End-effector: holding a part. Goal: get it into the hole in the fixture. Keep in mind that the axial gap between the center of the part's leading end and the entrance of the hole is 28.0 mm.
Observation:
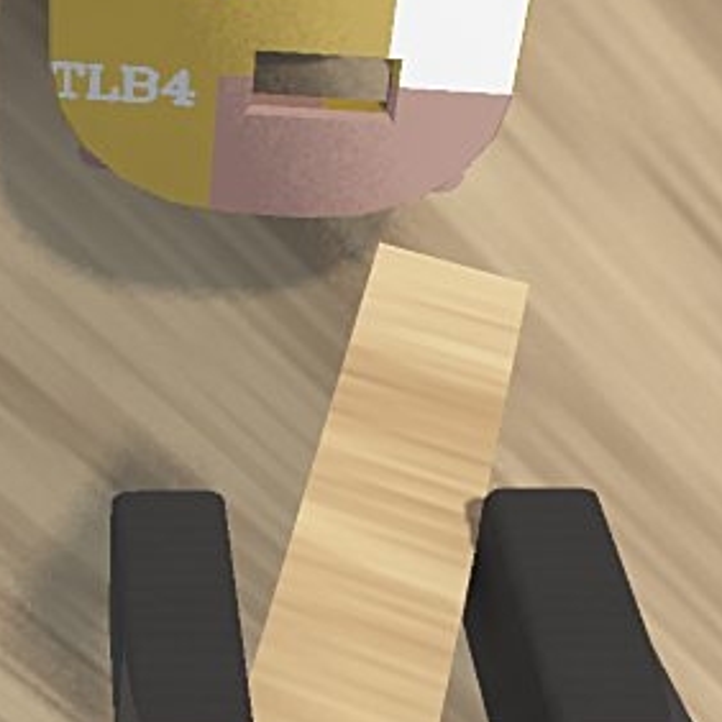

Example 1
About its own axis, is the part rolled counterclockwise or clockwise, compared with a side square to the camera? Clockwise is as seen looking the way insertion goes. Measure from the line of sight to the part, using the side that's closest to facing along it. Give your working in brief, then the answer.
Across its tip, its midline runs from [376, 264] to [524, 306]
Square to the camera, that would run from [376, 262] to [523, 308]
So it's rolled about 2° counterclockwise
=> Counterclockwise
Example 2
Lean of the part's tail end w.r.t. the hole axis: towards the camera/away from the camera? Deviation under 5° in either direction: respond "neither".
neither
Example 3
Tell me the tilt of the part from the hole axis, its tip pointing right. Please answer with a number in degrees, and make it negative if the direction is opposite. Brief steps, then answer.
Tip at [449, 285]
30 mm back along its center line: [372, 593]
If it were straight, that would be at [495, 596]
The difference has a component of 122.8 px left
At about 14.05 px/mm, that's 122.8 / 14.05 = 8.7 mm
Its tail end leans asin(8.7 / 30) = 17° that way, so its tip points right
=> 17
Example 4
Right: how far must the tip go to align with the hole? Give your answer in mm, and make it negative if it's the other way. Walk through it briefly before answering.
Tip at [449, 285], hole at [322, 86]
Gap along the axis ≈ 28.0 mm
Pushed straight in, it lands at [418, 79]
Its miss has a component of 96.6 px right
Scale that way ≈ 9.98 px/mm
Offset = 96.6 / 9.98 = 9.7 mm
=> -9.7
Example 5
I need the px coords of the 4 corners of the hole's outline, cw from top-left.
[255, 54], [395, 63], [387, 117], [251, 108]
